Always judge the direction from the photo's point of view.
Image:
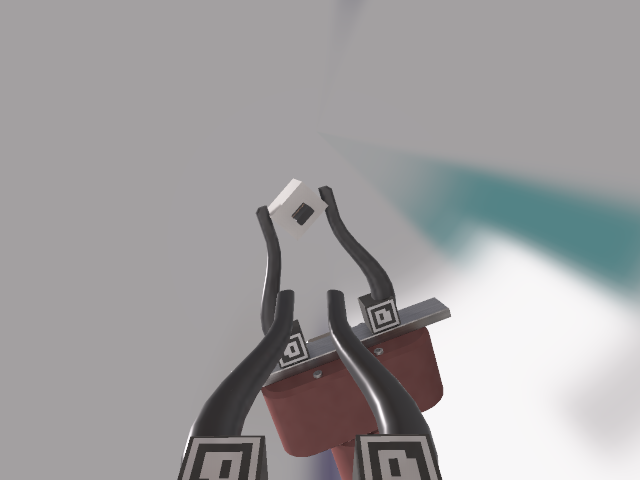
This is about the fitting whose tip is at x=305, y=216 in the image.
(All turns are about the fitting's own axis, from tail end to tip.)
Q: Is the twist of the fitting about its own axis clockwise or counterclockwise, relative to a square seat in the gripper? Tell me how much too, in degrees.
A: 31 degrees counterclockwise
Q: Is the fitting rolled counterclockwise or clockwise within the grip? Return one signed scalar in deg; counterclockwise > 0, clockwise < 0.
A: 31
